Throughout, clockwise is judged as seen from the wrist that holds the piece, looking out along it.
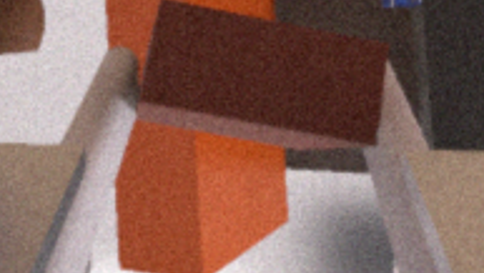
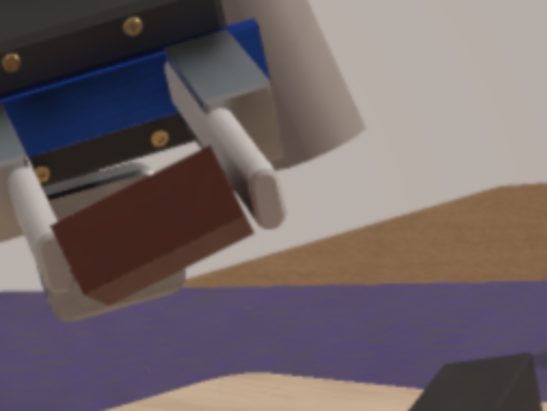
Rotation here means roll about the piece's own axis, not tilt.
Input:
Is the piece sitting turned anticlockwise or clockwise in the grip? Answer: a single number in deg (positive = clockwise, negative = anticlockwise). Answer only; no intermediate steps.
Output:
9
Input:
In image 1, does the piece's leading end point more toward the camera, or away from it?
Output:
away
